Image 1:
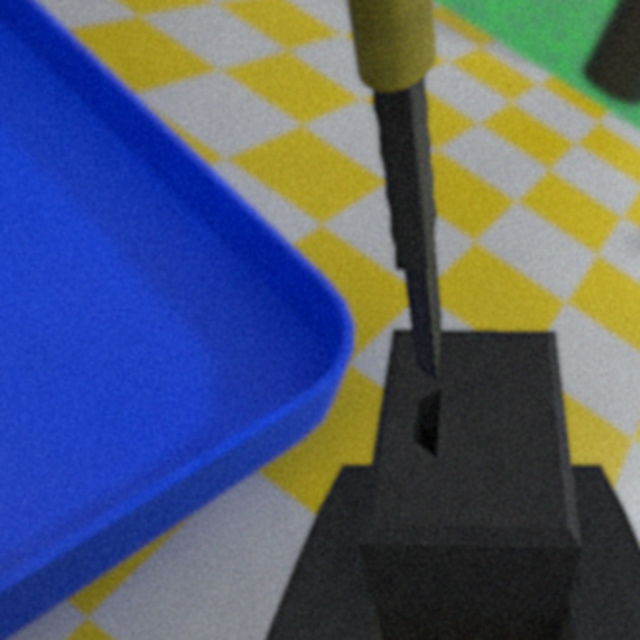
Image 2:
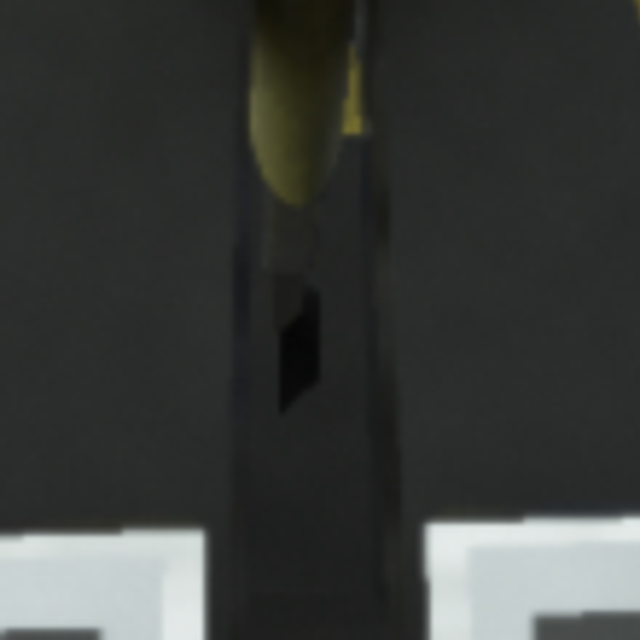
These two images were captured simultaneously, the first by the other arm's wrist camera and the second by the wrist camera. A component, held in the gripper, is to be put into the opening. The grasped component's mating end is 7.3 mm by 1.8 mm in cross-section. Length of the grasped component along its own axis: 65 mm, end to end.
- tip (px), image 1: (429, 351)
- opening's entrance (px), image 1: (427, 420)
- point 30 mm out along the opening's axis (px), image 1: (404, 121)
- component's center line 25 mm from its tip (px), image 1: (396, 42)
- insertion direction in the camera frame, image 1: [0.00, 0.73, 0.68]
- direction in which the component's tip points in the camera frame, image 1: [0.03, 0.77, 0.64]
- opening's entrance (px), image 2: (299, 334)
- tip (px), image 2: (285, 267)
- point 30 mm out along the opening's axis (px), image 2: (293, 87)
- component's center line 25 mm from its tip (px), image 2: (297, 68)
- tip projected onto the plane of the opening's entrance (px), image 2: (288, 335)
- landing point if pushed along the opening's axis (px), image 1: (433, 420)
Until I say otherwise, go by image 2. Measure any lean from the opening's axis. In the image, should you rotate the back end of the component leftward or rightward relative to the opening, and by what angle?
Leftward, 1.9°
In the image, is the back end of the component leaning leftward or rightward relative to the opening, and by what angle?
Rightward, 1.9°
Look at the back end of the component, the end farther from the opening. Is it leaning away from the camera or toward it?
Toward it
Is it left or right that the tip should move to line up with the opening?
right
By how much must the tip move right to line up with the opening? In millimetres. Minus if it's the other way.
0.6
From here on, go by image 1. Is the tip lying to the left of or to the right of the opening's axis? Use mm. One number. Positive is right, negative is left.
0.6
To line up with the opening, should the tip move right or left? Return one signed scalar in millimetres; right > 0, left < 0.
-0.6
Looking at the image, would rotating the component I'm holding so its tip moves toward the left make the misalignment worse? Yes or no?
No
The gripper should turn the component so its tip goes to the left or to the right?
So the tip goes to the left.
